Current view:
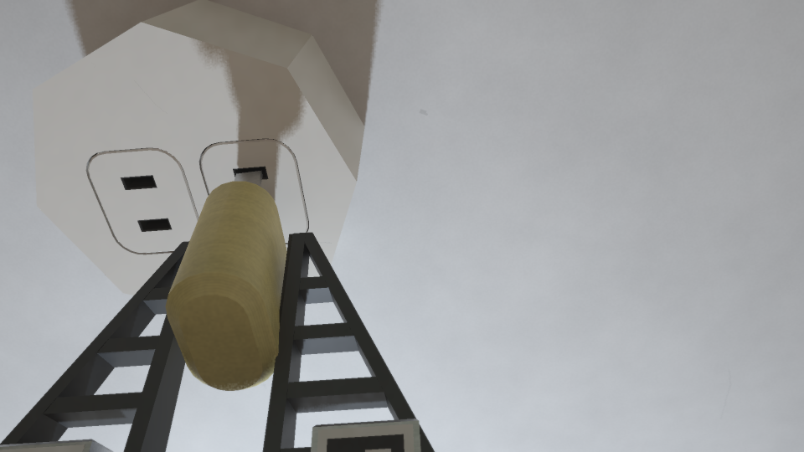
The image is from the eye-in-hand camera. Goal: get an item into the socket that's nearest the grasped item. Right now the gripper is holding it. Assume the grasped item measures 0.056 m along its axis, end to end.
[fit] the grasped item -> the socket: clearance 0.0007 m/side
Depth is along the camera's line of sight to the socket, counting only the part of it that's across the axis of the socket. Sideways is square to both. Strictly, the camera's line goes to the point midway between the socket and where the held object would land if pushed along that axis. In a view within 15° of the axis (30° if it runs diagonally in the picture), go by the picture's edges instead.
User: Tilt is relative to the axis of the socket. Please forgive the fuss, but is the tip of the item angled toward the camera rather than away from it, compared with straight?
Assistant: No
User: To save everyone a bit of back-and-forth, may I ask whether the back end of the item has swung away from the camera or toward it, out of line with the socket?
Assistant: Toward
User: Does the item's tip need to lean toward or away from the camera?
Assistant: It needs to lean toward the camera.
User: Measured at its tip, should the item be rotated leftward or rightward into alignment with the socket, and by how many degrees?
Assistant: Rightward, 6°
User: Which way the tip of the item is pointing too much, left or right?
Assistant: It points too much to the left.
